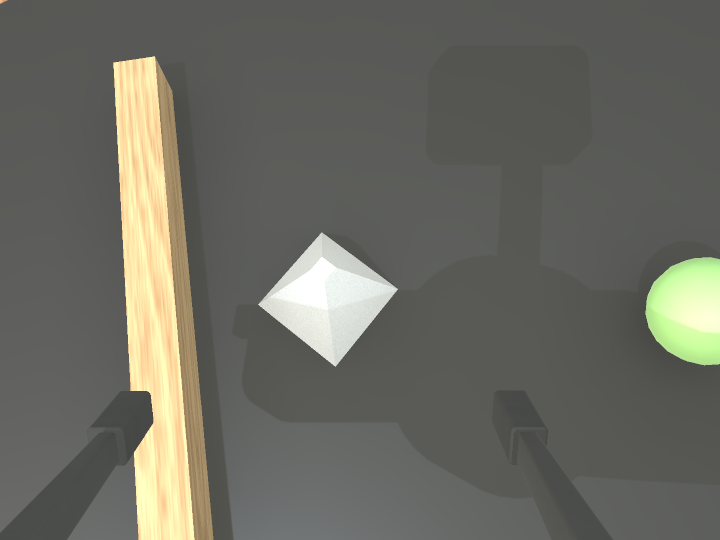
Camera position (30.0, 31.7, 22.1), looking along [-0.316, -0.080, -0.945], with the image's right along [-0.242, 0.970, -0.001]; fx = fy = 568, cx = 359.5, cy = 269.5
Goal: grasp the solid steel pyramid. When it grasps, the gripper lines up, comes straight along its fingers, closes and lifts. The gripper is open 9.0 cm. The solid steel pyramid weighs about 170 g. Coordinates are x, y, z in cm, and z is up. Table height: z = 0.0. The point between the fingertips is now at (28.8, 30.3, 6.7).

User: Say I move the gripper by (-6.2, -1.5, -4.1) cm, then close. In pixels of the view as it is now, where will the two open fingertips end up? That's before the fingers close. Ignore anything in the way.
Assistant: (213, 241) and (457, 241)

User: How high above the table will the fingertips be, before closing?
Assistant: 2.6 cm

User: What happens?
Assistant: It slips out as the fingers close.
